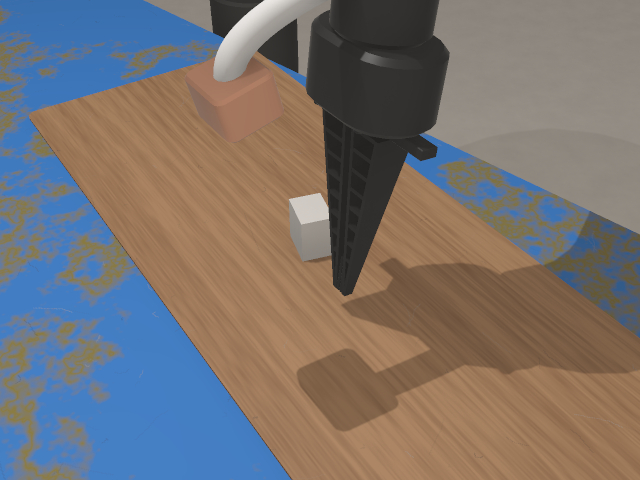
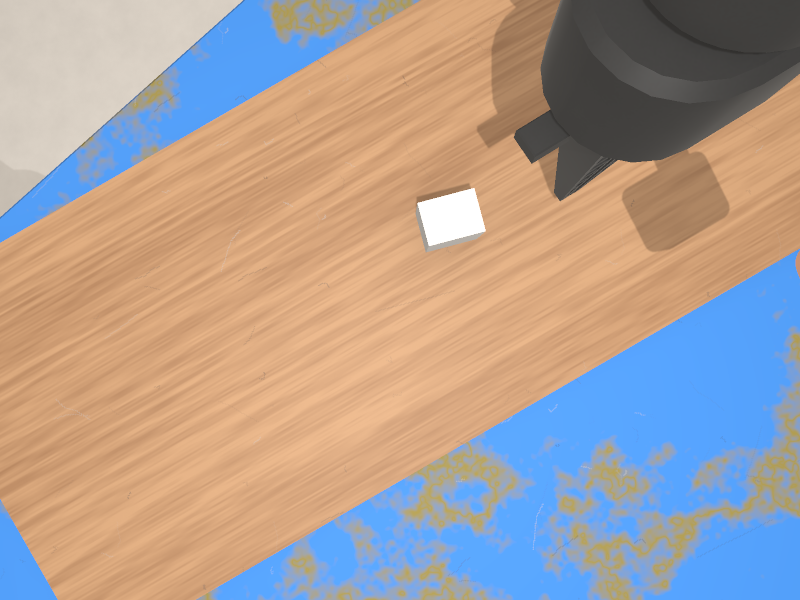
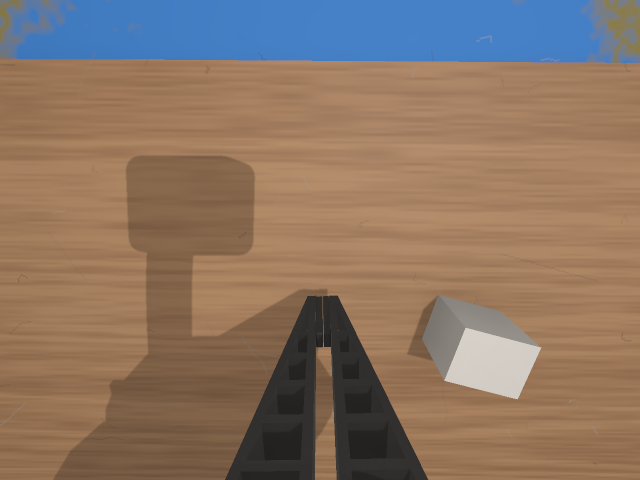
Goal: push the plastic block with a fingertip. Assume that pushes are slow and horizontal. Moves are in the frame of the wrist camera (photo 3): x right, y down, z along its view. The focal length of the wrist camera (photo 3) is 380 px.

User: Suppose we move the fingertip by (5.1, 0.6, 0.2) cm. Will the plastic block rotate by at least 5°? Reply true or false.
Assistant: true

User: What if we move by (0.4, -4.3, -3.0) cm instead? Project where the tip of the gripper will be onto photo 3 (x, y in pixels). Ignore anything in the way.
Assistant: (335, 177)

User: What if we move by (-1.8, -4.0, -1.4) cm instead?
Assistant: (271, 194)

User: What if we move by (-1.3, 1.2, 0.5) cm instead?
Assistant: (290, 329)

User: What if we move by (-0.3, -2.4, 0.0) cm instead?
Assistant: (314, 238)

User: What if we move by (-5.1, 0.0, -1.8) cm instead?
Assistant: (171, 311)
